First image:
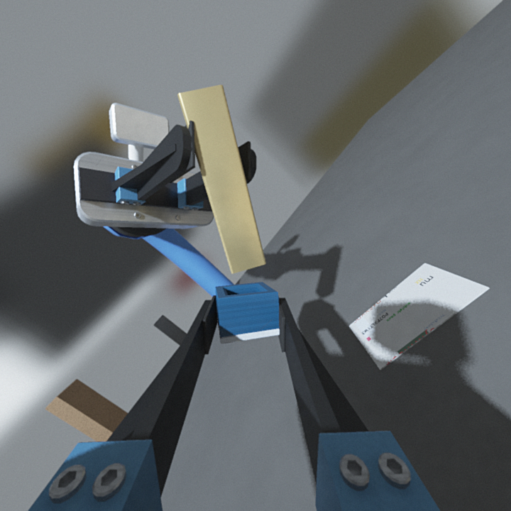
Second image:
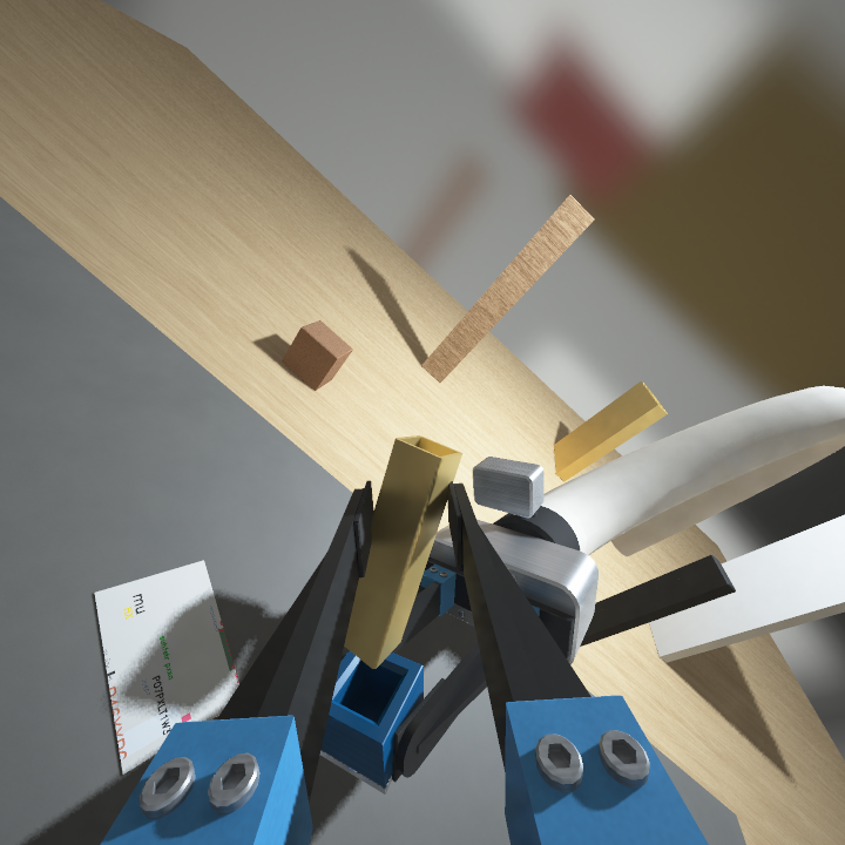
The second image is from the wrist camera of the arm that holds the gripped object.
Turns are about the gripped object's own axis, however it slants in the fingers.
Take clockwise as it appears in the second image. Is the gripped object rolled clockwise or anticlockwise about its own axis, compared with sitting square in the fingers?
Clockwise

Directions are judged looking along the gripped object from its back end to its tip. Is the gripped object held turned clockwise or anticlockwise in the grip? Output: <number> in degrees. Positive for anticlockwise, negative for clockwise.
-30

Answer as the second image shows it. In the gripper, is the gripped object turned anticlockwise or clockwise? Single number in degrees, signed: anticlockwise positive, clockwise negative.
-30

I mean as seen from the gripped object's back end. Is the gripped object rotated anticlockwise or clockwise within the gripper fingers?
Clockwise
